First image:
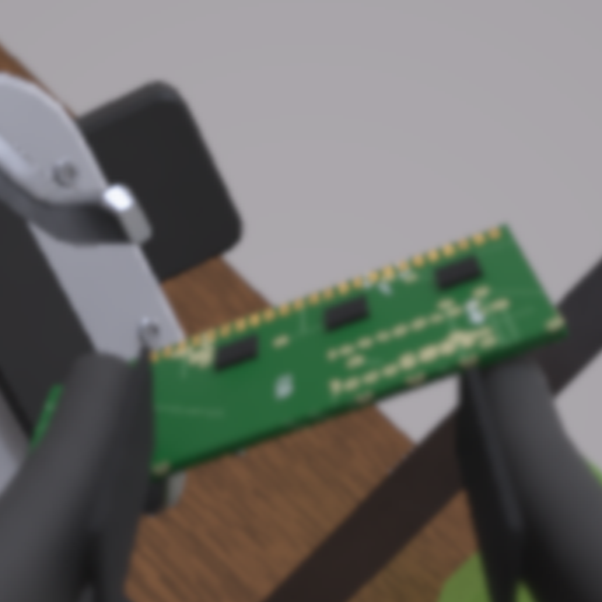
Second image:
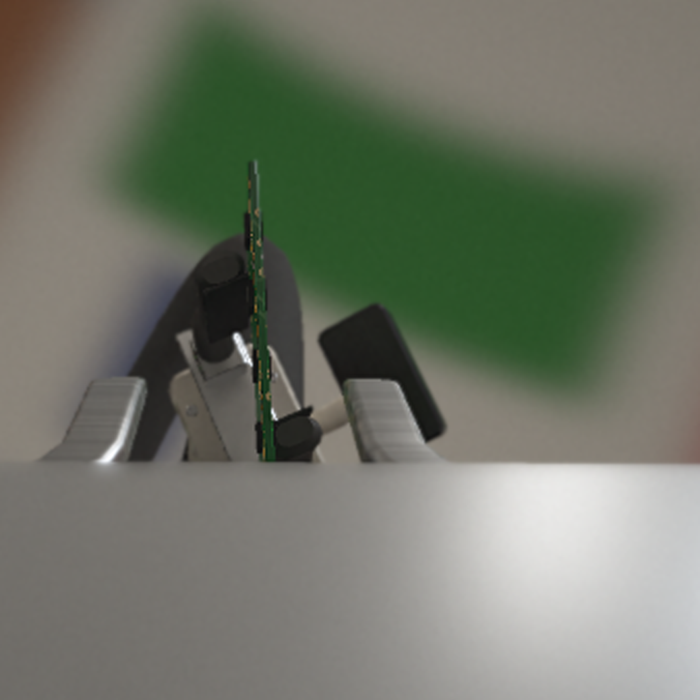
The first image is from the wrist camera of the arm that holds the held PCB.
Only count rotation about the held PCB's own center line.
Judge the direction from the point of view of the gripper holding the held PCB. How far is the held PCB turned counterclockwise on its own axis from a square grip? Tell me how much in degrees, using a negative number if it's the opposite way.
21

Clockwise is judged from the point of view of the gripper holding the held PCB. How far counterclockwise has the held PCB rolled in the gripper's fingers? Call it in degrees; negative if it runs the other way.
21

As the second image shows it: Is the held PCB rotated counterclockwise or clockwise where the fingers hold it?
Clockwise

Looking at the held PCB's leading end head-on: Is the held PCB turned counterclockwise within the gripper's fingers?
No

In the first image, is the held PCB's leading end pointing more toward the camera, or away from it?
Away
